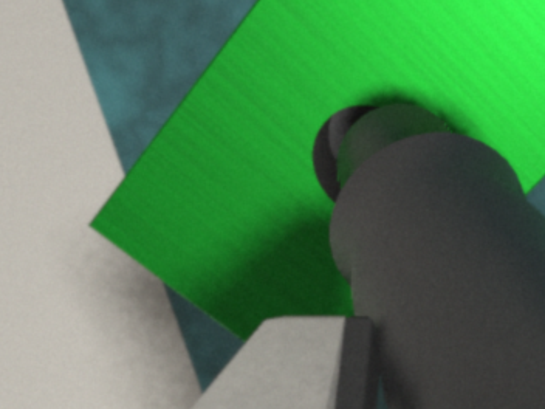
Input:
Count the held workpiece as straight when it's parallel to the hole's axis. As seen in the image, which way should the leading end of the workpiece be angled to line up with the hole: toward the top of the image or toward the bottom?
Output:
bottom
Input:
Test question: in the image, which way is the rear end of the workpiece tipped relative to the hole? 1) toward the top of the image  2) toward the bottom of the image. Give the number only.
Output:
2
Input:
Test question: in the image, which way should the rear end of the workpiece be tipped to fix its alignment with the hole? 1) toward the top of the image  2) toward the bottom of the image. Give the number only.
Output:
1
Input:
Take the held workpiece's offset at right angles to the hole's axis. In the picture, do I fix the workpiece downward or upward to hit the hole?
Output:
Fix it downward in the picture.
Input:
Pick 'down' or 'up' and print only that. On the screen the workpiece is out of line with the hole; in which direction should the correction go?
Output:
down
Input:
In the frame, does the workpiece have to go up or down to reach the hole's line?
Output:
It has to go down in the frame.
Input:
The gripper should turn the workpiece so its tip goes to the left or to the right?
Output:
So the tip goes to the right.
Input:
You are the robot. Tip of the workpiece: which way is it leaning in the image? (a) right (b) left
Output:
b
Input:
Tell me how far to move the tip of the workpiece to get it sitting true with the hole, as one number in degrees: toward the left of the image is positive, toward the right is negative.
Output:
-17.5°
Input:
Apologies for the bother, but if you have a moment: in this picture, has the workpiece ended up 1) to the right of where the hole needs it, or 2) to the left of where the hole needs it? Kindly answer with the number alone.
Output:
1
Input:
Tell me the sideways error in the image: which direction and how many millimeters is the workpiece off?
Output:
Right, 5.0 mm
